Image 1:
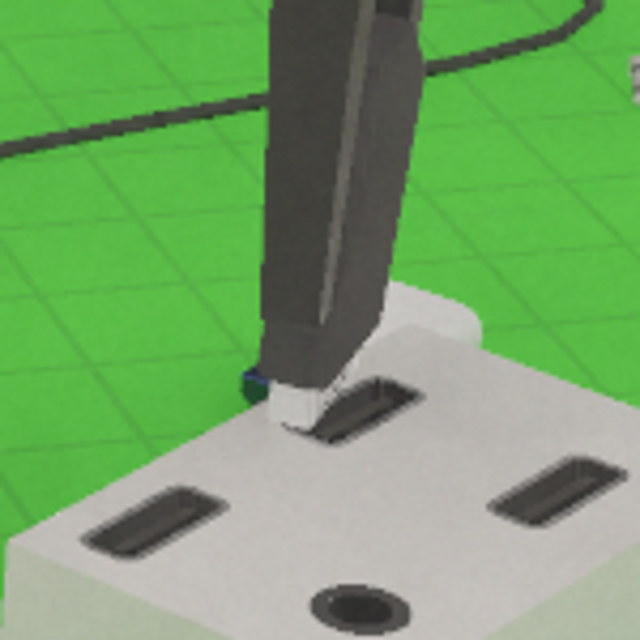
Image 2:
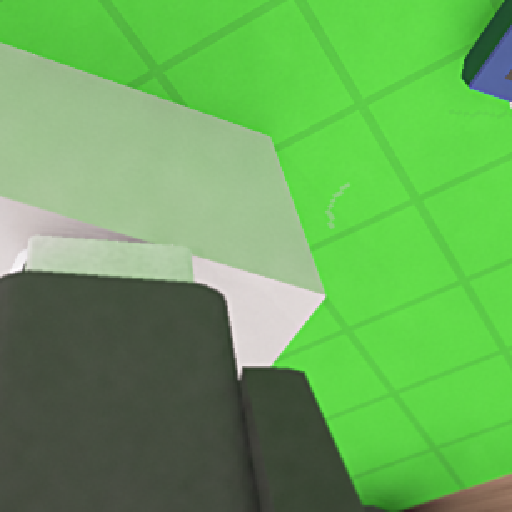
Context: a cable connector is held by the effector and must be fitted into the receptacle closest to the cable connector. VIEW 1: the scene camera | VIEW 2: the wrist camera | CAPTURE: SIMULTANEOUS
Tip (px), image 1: x=310, y=394
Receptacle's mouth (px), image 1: x=355, y=411
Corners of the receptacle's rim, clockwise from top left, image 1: x=288, y=427, x=378, y=378, x=421, y=395, x=332, y=445
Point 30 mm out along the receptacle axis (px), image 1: x=382, y=172
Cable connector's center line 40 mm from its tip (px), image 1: x=365, y=80
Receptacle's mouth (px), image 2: x=96, y=292
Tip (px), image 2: x=108, y=257
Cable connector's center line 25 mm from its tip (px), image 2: x=107, y=494
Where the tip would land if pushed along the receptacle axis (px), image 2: x=108, y=254
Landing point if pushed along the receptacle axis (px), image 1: x=310, y=398
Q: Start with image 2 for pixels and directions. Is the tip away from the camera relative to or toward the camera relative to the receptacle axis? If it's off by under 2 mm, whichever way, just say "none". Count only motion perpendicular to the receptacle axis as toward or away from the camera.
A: Toward
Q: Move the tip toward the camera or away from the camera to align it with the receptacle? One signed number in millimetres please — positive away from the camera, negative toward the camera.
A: 5.6
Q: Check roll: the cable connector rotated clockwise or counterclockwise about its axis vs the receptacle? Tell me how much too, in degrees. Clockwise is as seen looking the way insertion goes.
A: Counterclockwise, 17°
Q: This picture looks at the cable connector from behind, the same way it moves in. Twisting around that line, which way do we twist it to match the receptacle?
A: Clockwise.
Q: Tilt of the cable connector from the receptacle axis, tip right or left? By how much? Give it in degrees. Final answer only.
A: Right, 1°
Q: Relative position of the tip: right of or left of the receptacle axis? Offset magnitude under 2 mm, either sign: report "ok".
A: ok
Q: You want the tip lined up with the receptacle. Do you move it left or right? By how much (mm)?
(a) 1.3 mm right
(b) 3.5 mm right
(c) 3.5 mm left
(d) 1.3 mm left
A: d
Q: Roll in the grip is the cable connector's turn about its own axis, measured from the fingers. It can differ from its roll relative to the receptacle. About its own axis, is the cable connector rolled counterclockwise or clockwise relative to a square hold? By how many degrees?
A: Clockwise, 5°
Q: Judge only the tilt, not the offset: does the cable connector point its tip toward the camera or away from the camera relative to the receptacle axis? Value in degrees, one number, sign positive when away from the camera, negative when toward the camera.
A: -3
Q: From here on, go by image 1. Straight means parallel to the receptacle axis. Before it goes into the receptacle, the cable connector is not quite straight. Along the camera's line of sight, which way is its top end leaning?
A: Toward the camera
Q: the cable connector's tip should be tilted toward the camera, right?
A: yes
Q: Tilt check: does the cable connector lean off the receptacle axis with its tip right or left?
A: Left
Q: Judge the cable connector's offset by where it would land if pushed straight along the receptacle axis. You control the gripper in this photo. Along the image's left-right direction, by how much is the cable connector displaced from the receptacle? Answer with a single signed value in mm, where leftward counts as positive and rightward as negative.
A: +5.3 mm
